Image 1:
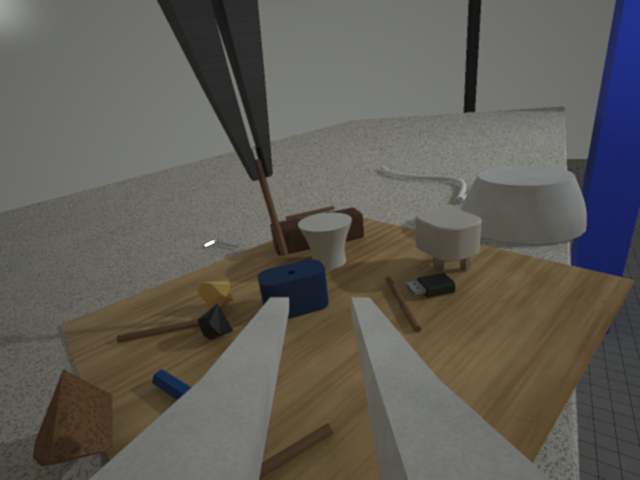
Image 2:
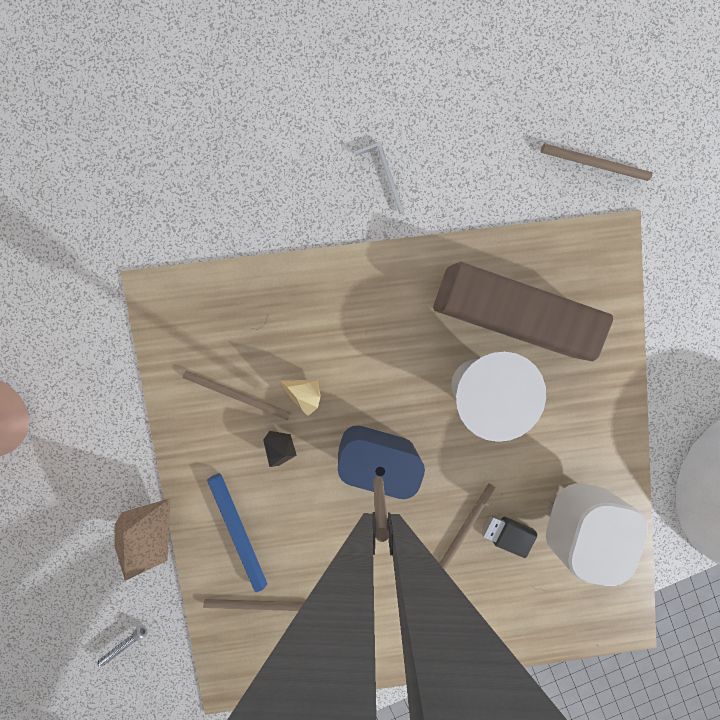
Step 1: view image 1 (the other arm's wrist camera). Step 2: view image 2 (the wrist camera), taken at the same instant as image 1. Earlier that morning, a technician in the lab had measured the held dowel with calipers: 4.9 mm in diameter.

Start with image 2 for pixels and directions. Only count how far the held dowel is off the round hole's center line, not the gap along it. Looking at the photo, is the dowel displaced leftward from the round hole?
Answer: Yes
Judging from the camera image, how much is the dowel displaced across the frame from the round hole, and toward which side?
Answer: 2.1 mm toward the left
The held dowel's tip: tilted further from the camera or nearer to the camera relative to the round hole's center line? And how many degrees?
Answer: further, 8 degrees
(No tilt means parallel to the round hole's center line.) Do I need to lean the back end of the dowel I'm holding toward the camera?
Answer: No.
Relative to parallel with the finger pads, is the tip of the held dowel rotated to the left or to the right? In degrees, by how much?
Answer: 0 degrees
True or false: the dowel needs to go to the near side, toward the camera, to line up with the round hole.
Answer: False
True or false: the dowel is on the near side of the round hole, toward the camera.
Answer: True
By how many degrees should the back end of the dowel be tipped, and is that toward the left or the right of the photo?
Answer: 2°, toward the right.
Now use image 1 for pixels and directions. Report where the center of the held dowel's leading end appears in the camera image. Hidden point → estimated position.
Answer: [284, 254]
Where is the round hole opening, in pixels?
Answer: [291, 272]
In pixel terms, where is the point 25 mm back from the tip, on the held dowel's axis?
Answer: [274, 220]
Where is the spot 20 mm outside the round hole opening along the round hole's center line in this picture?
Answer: [287, 246]
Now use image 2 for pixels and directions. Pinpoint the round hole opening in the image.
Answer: [380, 471]
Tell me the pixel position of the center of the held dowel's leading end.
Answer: [378, 480]
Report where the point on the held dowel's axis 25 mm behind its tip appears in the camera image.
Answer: [379, 496]
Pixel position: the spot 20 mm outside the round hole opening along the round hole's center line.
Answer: [383, 487]
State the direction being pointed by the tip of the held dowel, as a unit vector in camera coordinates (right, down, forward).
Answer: [0.03, 0.02, 1.00]
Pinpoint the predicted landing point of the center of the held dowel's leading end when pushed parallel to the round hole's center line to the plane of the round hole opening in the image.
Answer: [376, 469]
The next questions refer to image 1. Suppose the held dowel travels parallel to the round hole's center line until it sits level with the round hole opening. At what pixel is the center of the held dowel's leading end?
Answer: [287, 273]
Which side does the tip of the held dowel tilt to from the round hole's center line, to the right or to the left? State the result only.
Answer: right
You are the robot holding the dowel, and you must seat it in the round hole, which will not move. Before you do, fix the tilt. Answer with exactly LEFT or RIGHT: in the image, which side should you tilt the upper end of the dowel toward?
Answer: RIGHT
